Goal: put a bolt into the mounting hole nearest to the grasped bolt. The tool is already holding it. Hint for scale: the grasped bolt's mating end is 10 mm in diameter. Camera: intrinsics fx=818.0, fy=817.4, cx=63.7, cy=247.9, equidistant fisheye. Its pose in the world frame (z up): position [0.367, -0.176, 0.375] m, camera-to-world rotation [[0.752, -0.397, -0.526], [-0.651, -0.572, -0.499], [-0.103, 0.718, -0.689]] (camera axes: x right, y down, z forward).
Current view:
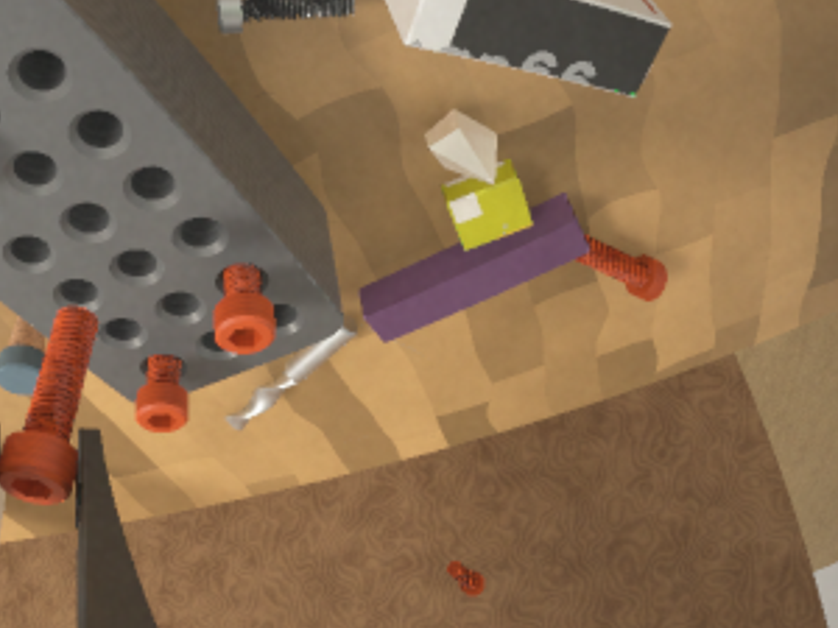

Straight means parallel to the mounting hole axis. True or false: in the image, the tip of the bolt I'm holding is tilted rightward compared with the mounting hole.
True

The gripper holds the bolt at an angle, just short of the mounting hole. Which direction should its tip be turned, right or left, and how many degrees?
Left, 6 degrees

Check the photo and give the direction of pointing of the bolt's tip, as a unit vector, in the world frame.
[0.09, -0.07, -0.99]

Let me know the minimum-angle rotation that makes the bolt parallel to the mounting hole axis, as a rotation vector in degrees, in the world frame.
[4, 5, 0]

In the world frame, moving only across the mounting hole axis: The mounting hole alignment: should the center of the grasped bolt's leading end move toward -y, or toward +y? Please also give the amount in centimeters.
0.00 cm
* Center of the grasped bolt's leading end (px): [77, 318]
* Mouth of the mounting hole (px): [88, 223]
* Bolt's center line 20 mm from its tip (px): [58, 391]
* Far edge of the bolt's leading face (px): [76, 331]
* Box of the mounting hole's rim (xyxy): [66, 207, 109, 238]
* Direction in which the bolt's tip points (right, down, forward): [0.22, -0.71, 0.67]
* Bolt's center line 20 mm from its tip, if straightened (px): [68, 392]
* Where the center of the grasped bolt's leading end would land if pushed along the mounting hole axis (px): [89, 223]
